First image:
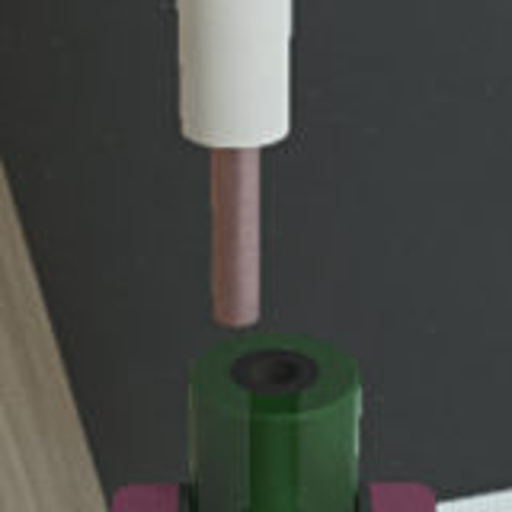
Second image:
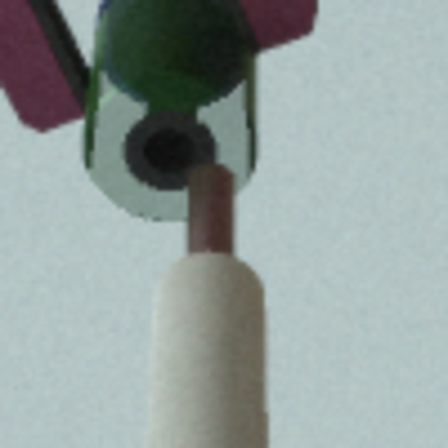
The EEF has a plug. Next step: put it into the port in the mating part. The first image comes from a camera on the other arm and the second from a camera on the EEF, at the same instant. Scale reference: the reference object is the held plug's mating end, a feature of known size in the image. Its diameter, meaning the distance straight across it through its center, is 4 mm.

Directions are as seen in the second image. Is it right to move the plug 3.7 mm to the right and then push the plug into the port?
Not yet. That move goes the wrong way. Shift the plug 3.7 mm to the left. Then guide it straight in.
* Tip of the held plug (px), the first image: [236, 321]
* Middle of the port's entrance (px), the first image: [274, 371]
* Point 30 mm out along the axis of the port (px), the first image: [276, 42]
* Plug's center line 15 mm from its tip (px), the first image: [235, 162]
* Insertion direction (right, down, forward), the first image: [0.00, 0.86, 0.51]
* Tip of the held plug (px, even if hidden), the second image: [211, 178]
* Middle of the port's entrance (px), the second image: [169, 151]
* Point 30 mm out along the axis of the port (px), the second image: [159, 353]
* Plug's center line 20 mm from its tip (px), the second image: [209, 311]
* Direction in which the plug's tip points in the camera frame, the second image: [0.01, -0.60, 0.80]
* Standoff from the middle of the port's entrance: 4.3 mm
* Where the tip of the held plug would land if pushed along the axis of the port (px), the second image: [212, 152]
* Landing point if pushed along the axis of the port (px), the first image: [237, 363]
